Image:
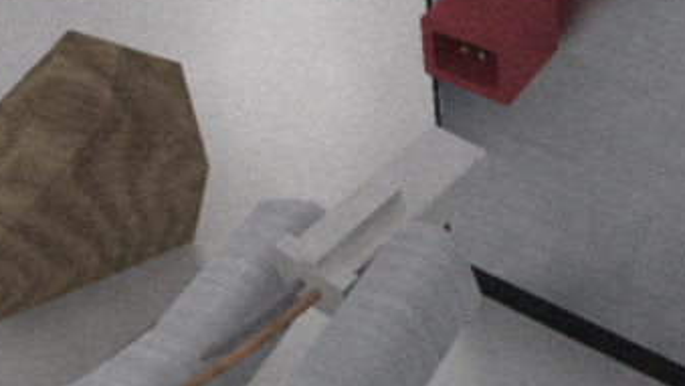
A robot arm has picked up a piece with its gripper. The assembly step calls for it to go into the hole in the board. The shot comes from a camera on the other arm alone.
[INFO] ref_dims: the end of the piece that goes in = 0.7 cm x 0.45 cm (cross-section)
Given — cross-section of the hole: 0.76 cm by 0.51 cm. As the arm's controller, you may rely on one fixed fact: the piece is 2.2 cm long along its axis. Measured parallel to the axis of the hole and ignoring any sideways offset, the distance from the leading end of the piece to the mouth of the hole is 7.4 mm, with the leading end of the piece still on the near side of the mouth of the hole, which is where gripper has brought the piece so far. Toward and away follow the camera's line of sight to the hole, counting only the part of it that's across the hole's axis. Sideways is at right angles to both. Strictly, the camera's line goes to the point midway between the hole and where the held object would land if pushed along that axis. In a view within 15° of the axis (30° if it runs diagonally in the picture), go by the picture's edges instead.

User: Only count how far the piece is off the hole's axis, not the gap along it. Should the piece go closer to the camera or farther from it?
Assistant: Closer
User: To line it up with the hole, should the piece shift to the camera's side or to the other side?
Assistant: the camera's side
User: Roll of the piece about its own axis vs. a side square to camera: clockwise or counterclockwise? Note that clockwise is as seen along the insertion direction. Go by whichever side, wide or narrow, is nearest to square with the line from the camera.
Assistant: Counterclockwise
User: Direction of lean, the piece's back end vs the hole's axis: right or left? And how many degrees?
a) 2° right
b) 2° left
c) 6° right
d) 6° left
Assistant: d
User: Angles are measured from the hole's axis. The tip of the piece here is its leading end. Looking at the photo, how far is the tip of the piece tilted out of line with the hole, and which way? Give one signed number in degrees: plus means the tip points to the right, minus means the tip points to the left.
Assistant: 6°
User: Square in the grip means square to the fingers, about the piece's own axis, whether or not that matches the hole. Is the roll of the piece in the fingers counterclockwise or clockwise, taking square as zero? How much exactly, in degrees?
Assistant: 15° clockwise
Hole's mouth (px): (465, 60)
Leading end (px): (461, 152)
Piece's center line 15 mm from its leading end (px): (360, 242)
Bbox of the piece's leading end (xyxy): [432, 121, 490, 184]
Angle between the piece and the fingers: 10°
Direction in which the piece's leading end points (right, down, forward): [0.67, -0.45, 0.58]
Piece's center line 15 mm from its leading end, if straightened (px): (373, 254)
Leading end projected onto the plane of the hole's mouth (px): (500, 108)
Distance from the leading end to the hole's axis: 6.1 mm
